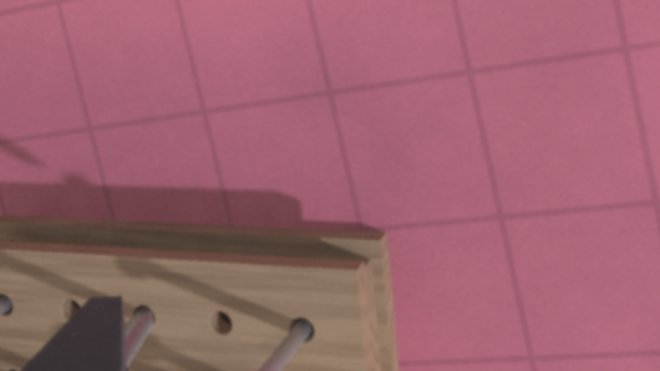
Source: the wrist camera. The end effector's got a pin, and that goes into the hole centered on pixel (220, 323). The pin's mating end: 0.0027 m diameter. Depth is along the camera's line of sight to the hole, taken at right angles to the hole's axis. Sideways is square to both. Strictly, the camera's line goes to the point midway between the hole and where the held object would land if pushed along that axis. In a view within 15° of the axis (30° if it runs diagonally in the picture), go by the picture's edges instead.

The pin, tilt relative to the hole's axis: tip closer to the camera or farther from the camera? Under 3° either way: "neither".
Farther
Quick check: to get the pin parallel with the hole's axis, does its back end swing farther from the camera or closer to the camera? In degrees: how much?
14.0° farther
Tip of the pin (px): [151, 313]
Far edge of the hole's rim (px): [213, 330]
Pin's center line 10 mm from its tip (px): [134, 338]
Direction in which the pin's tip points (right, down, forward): [0.10, -0.10, 0.99]
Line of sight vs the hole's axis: 37.3°
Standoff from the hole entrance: 15 mm
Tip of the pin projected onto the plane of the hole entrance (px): [193, 275]
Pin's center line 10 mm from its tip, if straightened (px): [118, 341]
